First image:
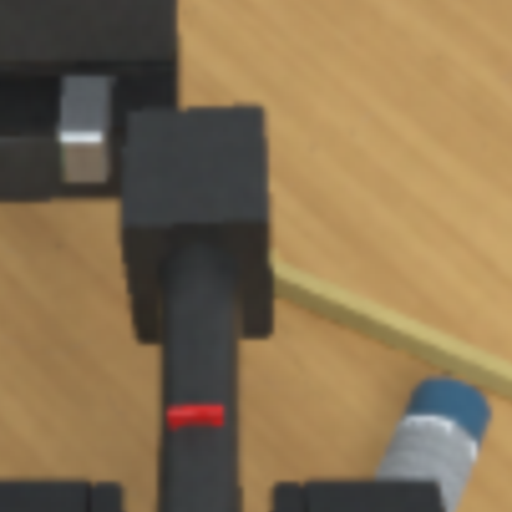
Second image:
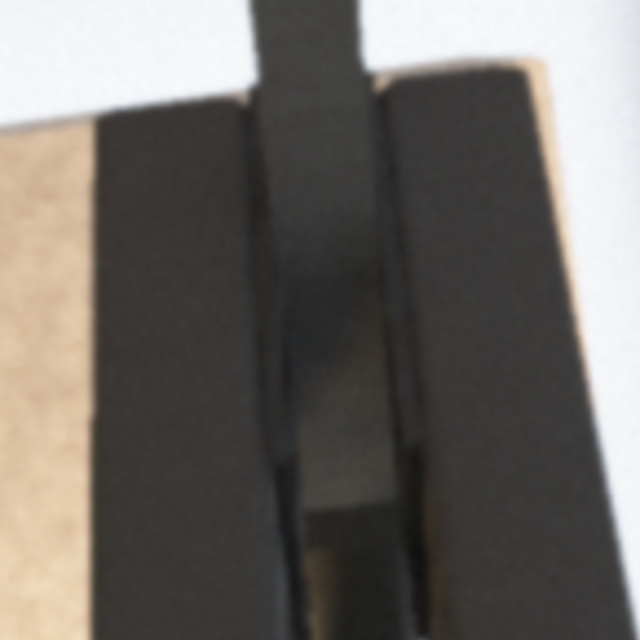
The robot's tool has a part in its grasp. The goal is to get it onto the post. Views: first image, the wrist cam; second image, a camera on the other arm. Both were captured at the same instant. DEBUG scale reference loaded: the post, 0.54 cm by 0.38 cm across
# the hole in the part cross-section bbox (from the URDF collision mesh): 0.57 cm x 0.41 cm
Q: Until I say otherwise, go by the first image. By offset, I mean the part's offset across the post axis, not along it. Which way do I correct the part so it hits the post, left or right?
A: left
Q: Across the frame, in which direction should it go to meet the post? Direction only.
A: left
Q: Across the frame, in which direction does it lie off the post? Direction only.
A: right
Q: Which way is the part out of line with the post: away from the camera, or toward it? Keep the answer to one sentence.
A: It is out of line toward the camera.
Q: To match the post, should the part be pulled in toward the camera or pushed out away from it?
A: Pushed out
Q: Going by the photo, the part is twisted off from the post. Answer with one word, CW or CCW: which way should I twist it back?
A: CW
